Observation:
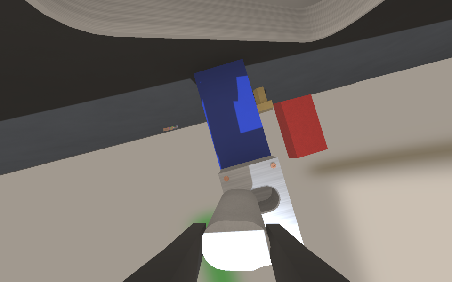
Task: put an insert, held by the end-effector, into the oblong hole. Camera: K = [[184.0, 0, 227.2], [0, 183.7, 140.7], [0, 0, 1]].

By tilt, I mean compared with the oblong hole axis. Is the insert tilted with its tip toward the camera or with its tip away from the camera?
It's tilted 2° with its tip away from the camera.
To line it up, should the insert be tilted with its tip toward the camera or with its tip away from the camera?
Tilt it 2° with its tip toward the camera.
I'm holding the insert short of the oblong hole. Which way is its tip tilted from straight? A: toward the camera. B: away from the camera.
B
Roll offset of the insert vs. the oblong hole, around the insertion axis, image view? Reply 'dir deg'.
cw 15
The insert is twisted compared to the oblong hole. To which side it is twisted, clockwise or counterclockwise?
Clockwise
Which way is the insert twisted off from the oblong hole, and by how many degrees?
Clockwise, 15°
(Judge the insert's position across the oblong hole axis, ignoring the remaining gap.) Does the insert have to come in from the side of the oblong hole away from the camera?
No
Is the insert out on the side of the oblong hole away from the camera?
No
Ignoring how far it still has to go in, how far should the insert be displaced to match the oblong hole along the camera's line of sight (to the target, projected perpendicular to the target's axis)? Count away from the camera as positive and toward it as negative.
+6.4 mm
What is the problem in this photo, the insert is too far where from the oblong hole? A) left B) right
A
